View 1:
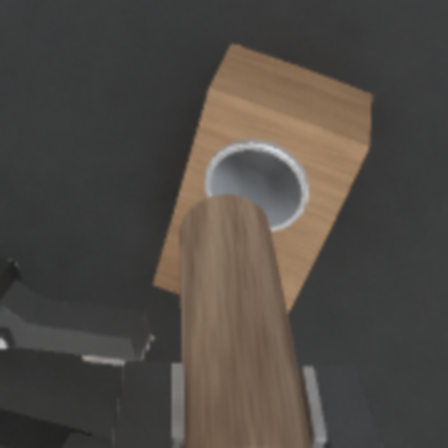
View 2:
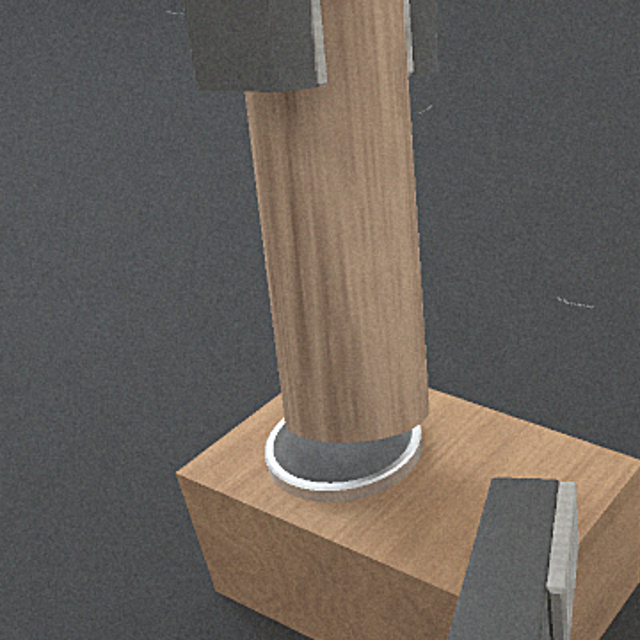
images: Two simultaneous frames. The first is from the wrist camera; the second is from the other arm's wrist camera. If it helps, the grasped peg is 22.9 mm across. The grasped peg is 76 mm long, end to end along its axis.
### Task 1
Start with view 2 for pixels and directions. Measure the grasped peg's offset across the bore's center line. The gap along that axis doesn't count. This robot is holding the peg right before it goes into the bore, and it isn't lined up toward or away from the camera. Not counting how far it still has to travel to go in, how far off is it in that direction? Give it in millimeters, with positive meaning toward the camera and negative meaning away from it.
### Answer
+9 mm
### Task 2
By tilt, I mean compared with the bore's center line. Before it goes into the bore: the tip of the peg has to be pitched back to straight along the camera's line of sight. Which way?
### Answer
Away from the lens
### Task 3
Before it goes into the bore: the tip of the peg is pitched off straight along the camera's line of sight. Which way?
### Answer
Toward the lens
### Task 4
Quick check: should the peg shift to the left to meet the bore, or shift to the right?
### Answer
It should shift to the left.
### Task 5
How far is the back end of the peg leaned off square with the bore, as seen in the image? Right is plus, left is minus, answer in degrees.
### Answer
5.1°
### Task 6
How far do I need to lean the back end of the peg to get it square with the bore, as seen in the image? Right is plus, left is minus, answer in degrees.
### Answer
-5.1°
